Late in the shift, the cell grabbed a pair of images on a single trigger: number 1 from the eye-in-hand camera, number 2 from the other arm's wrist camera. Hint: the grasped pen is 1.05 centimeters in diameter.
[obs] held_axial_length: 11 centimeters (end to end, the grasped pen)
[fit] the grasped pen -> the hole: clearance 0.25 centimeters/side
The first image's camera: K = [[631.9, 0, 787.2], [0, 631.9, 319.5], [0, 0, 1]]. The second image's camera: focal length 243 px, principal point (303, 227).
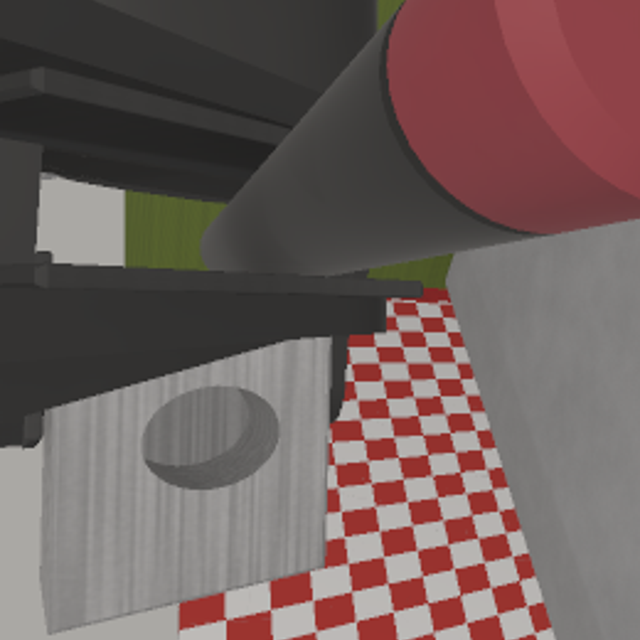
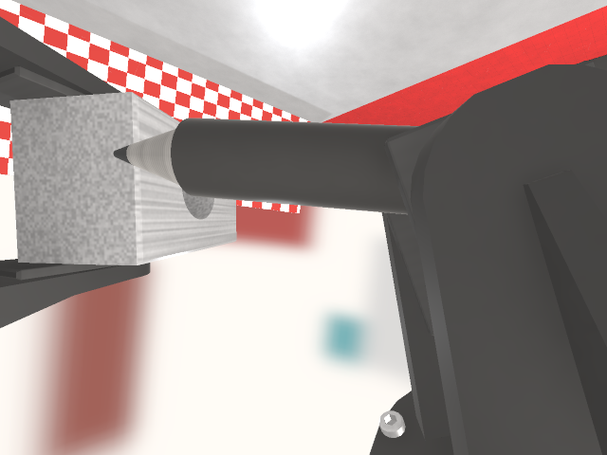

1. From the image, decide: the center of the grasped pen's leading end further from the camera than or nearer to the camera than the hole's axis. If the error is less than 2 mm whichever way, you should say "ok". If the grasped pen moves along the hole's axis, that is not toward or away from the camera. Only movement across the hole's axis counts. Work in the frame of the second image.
Nearer

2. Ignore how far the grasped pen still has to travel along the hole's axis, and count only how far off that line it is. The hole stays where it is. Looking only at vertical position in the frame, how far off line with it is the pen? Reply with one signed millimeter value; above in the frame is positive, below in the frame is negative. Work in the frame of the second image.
+6.9 mm

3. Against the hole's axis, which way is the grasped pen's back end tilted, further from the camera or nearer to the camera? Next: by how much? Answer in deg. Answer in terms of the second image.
Nearer, 2 degrees

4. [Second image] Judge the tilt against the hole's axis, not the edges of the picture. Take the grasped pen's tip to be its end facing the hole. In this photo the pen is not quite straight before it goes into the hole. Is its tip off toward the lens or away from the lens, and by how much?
Away from the lens, 2°

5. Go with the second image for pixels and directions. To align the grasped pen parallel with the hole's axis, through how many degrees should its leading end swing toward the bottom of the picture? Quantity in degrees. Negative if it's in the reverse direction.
+5

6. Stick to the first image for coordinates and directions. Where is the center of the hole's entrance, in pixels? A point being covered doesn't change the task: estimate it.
(214, 437)

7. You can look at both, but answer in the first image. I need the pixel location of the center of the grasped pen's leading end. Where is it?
(241, 256)

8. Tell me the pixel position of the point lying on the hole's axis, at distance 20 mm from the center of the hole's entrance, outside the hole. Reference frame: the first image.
(247, 460)

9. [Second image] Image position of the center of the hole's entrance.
(200, 189)

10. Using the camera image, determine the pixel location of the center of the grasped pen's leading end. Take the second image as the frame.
(116, 154)

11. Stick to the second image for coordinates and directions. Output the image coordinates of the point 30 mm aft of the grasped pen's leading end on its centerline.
(319, 166)

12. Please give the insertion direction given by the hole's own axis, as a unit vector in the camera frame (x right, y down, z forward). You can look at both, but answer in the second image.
[-0.99, 0.00, 0.12]

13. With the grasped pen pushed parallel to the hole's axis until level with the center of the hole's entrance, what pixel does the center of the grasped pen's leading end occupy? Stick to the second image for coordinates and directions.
(100, 154)

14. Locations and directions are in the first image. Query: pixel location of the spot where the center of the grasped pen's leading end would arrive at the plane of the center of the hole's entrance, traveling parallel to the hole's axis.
(237, 256)
